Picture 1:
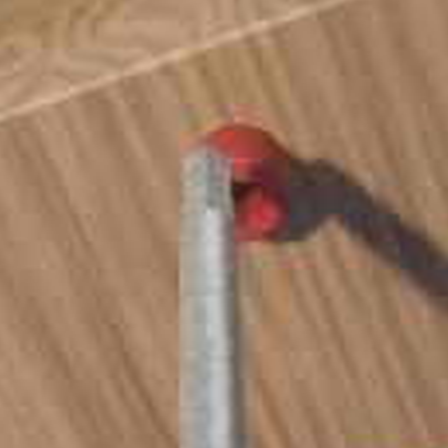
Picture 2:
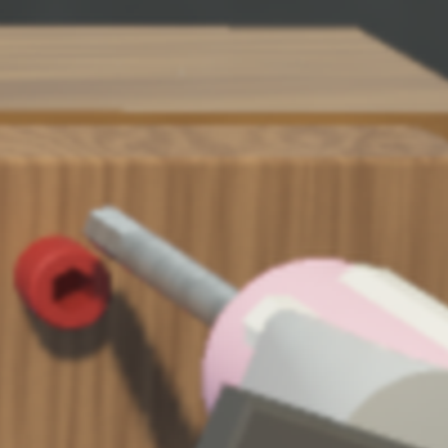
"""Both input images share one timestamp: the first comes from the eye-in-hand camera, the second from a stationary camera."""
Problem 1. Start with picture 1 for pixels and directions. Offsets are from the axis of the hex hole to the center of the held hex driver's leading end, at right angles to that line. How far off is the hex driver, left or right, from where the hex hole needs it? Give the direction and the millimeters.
2.7 mm left

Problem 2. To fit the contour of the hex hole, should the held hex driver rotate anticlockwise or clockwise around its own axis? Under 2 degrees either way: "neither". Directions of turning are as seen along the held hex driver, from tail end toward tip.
Anticlockwise

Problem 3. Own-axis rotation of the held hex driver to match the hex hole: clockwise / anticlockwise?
Anticlockwise

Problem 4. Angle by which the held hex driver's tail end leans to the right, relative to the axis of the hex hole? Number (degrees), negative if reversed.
2

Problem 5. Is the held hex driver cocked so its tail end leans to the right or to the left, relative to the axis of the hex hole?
Right

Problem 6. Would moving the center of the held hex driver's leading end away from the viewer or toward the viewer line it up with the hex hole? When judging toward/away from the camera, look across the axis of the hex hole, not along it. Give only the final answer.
Away
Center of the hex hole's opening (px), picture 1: [238, 203]
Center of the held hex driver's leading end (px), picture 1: [206, 168]
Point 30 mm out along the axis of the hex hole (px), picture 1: [232, 412]
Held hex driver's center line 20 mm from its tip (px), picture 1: [209, 305]
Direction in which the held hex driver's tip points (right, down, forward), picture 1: [0.01, -0.56, 0.83]
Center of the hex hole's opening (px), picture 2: [72, 290]
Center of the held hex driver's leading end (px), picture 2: [103, 227]
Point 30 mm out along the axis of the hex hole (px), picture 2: [164, 361]
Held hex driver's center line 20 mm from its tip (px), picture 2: [172, 275]
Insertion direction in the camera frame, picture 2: [-0.51, -0.29, 0.81]
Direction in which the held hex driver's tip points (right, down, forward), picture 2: [-0.54, -0.30, 0.79]
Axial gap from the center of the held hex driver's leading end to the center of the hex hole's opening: 7.8 mm
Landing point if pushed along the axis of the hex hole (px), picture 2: [79, 210]
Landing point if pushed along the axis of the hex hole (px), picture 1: [208, 121]

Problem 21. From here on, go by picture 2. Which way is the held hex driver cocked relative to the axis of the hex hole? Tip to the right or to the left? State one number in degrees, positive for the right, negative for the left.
-2
